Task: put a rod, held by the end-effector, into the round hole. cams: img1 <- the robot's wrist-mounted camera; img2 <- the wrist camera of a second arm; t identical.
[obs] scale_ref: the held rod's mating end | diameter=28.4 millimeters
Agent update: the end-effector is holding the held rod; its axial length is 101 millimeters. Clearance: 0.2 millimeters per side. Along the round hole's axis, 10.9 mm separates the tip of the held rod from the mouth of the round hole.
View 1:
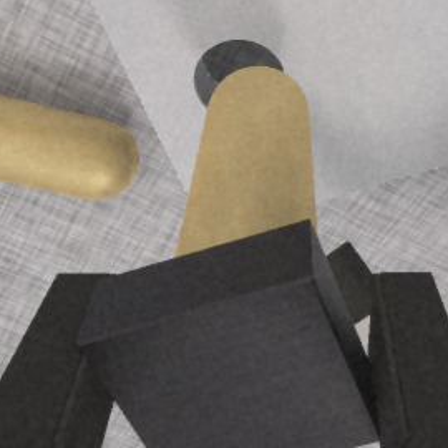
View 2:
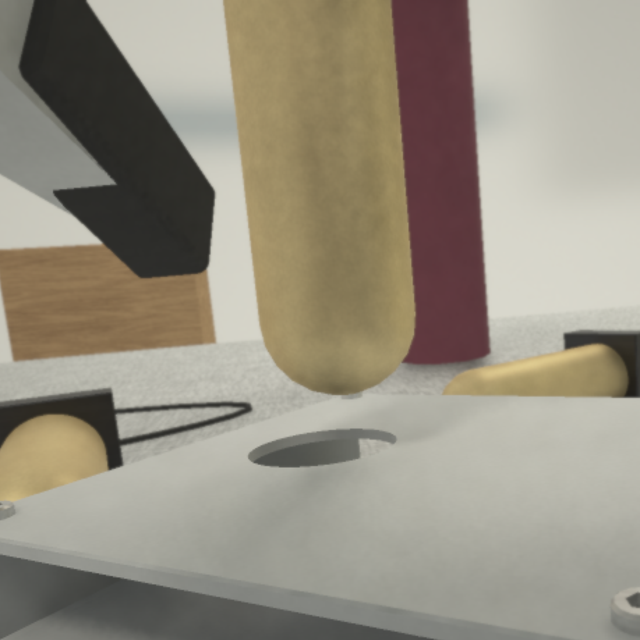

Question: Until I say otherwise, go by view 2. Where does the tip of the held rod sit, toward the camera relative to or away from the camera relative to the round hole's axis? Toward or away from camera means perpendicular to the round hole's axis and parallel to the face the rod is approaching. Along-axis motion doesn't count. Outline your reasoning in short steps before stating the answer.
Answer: View 2: leading end at (345, 392), round hole at (323, 446)
View 1: leading end at (260, 93), round hole at (239, 81)
Let g be the gap along the axis, d the offset away from view 2's camera, and s the offset to the right in view 2
s ≈ 5.2 mm
In view 2 it looks 9.5 mm out along the axis: 0.97 g + 0.23 d = 9.5
In view 1 it looks 6.5 mm across the axis (right is positive): -0.91 d + 0.41 s = 6.5
Solving: g = 10.9 mm, d = -4.8 mm
=> toward
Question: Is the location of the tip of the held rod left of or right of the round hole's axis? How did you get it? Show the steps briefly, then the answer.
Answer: Leading end at (345, 392), round hole at (323, 446)
Gap along the axis ≈ 10.9 mm
Pushed straight in, it lands at (351, 448)
Its miss has a component of 27.3 px right
Scale that way ≈ 5.25 px/mm
Offset = 27.3 / 5.25 = 5.2 mm
=> right
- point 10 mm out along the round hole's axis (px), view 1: (237, 97)
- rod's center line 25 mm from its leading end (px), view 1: (256, 138)
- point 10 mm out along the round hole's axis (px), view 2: (318, 396)
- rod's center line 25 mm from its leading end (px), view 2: (333, 259)
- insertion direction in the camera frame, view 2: [0.07, 0.99, 0.15]
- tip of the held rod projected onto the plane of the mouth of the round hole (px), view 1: (261, 76)
